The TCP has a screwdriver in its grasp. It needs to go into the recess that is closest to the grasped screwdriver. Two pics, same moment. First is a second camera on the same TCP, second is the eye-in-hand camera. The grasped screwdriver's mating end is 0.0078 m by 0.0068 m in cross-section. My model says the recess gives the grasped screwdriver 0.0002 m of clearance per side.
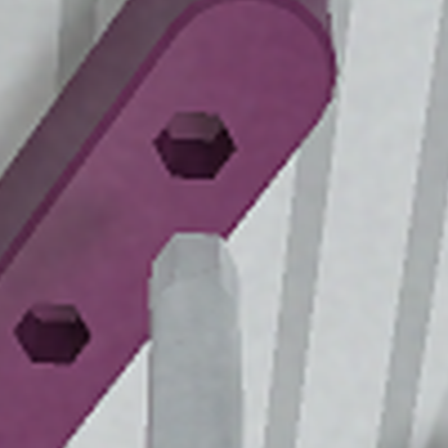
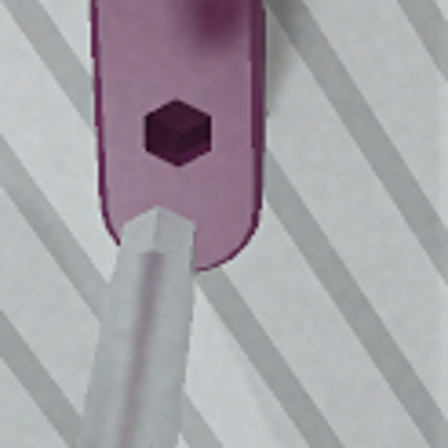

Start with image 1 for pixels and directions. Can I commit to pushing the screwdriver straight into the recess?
Yes. It's lined up and straight, so slide it straight in.
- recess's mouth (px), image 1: [194, 145]
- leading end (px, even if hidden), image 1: [195, 264]
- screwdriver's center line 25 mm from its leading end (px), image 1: [195, 408]
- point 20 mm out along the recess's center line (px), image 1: [194, 237]
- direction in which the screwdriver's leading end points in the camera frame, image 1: [0.01, -0.54, 0.84]
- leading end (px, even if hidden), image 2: [160, 239]
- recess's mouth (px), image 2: [177, 133]
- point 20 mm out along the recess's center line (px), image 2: [164, 215]
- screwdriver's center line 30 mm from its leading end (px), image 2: [133, 407]
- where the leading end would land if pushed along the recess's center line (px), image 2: [177, 133]
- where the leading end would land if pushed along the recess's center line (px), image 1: [195, 145]
